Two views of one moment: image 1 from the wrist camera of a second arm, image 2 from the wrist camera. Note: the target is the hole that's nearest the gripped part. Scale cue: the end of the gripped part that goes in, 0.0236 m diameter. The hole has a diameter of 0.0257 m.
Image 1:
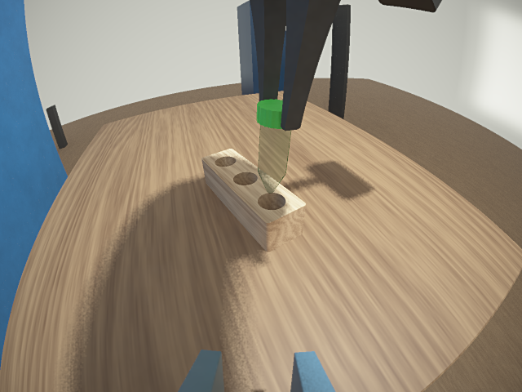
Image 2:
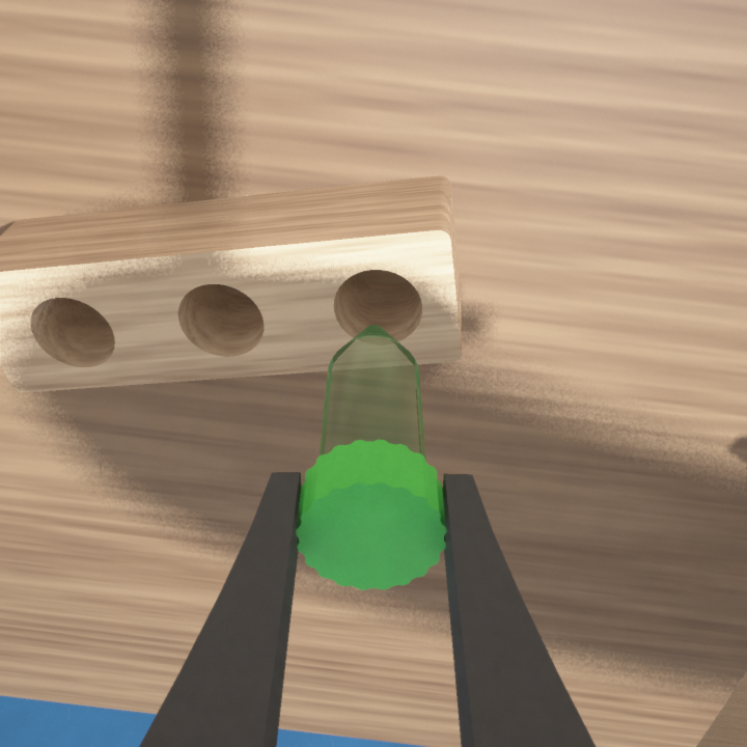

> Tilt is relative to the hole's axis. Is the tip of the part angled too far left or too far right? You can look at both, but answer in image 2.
Too far left
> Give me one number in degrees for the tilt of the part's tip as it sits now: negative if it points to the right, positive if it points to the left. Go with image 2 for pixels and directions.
+4°
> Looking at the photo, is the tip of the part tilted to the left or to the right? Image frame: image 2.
To the left.
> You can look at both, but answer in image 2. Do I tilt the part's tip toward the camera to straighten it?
Yes.
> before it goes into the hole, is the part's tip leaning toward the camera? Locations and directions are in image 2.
no
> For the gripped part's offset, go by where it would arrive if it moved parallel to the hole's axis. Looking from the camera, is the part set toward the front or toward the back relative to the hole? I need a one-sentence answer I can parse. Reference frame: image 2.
It is set toward the back.
